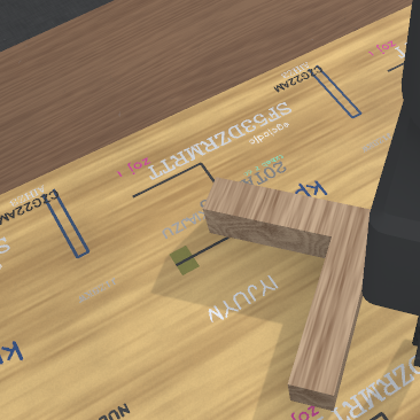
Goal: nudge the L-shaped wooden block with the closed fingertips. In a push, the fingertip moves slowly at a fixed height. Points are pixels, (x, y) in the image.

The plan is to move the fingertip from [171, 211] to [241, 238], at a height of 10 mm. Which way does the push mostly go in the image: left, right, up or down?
right

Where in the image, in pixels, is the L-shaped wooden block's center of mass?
[310, 266]

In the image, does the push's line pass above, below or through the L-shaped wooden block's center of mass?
Through it

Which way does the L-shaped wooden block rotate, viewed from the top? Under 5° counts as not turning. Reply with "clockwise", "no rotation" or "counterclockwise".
no rotation
